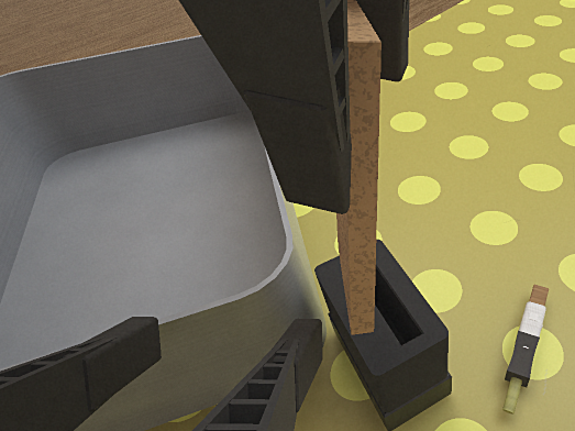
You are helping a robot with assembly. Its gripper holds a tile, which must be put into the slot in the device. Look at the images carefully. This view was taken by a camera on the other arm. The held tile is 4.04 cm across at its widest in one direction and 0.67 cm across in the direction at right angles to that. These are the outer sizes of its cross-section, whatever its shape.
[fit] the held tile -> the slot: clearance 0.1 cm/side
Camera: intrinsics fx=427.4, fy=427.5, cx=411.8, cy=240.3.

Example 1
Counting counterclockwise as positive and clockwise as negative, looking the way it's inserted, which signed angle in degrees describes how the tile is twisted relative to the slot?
-18°
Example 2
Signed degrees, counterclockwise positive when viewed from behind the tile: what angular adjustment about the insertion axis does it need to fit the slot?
+18
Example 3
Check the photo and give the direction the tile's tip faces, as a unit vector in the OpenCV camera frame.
[-0.07, 0.77, 0.63]
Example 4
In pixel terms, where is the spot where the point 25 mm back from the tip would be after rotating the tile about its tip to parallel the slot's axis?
[340, 234]
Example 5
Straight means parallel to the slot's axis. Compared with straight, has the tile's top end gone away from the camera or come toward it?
Away
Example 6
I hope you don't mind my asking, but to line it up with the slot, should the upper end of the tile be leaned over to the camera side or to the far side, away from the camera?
Camera side
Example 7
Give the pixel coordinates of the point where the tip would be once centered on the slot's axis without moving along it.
[377, 258]
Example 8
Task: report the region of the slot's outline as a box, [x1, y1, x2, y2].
[350, 257, 422, 344]
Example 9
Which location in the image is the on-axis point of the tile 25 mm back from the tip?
[353, 225]
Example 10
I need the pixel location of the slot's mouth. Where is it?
[384, 297]
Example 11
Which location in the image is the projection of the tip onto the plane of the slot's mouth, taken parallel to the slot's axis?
[364, 323]
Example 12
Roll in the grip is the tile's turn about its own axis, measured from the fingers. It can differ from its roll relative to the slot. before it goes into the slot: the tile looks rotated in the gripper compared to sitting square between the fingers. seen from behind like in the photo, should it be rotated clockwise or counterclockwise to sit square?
clockwise
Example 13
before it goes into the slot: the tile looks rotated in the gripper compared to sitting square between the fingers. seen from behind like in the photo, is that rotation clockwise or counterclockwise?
counterclockwise
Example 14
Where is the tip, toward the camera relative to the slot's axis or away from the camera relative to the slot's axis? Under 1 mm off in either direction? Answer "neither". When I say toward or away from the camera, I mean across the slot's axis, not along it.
toward
